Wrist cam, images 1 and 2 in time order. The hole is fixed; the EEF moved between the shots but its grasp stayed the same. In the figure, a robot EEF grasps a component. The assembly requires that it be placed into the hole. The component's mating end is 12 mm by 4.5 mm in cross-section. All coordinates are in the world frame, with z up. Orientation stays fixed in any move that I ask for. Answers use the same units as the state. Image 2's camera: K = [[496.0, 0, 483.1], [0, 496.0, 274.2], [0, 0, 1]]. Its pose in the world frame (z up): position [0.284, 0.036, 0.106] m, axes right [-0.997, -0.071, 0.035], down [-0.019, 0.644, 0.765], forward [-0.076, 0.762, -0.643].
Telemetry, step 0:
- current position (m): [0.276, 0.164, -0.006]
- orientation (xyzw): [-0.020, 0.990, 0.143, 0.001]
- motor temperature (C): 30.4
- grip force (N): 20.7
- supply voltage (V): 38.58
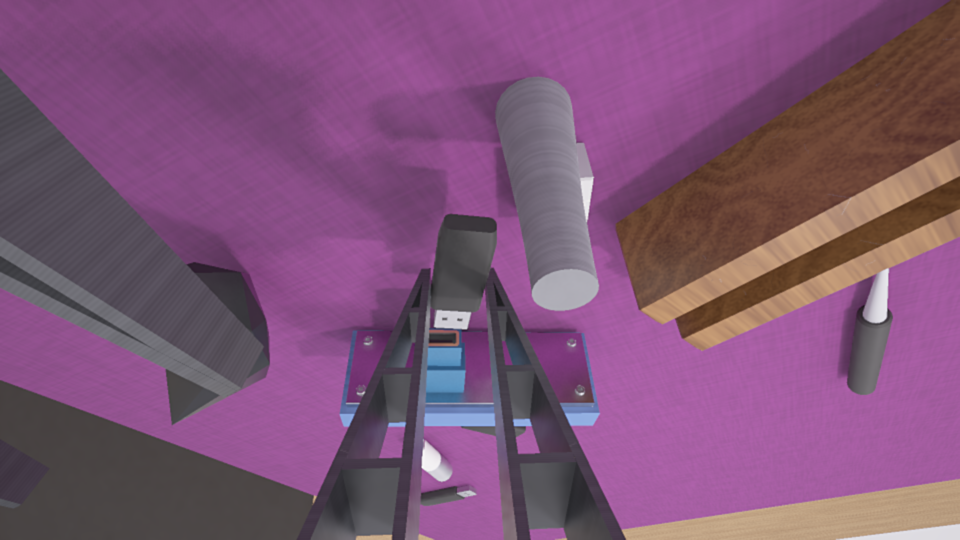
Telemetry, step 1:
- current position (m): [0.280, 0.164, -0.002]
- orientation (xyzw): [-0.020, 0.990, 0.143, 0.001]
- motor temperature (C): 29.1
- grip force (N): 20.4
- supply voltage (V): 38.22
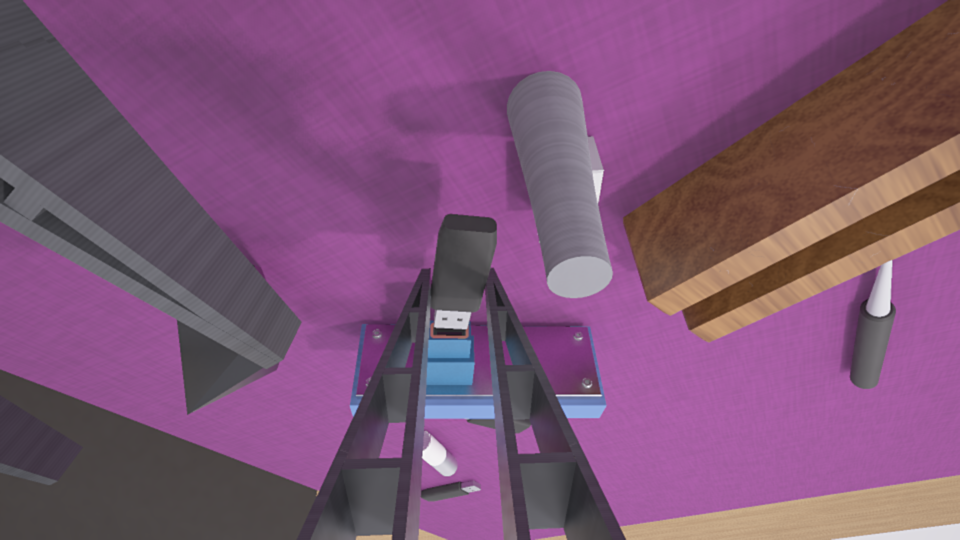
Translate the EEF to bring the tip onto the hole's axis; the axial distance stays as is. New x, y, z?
[0.280, 0.164, -0.006]
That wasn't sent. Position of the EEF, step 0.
[0.276, 0.164, -0.006]
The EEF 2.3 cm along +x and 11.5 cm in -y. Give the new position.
[0.303, 0.049, -0.002]
